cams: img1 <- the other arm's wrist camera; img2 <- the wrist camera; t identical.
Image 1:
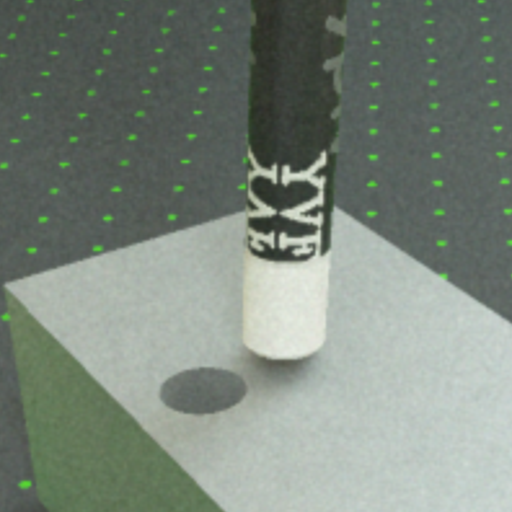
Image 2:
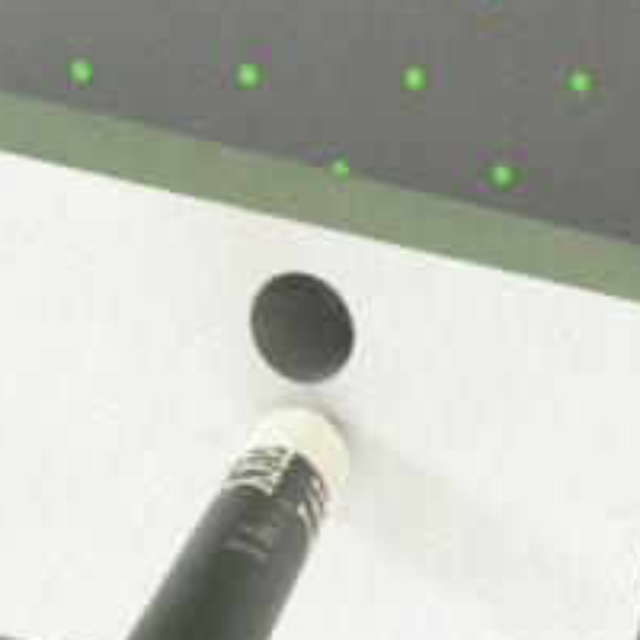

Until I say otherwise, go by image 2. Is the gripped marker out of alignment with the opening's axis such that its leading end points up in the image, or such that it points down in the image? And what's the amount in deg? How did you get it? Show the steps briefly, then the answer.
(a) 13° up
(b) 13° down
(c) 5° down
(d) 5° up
Leading end at (301, 454)
50 mm back along its center line: (210, 622)
If it were straight, that would be at (196, 581)
The difference has a component of 42.0 px down in the image
At about 9.93 px/mm, that's 42.0 / 9.93 = 4.2 mm
Its tail end leans asin(4.2 / 50) = 5° that way, so its leading end points up in the image
Answer: d
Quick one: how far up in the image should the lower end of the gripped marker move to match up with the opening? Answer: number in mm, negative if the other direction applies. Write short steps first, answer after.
Leading end at (301, 454), opening at (302, 328)
Gap along the axis ≈ 2.1 mm
Pushed straight in, it lands at (304, 449)
Its miss has a component of 122.0 px down in the image
Scale that way ≈ 8.69 px/mm
Offset = 122.0 / 8.69 = 14.0 mm
Answer: 14.0
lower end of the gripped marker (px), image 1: (283, 344)
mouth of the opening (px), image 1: (202, 390)
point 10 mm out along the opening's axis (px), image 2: (284, 345)
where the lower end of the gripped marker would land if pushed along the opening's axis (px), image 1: (283, 357)
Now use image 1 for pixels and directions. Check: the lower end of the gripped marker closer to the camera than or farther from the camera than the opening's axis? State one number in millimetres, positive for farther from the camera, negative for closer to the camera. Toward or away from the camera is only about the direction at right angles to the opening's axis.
7.9
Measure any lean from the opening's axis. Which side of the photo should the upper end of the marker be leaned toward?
The left.
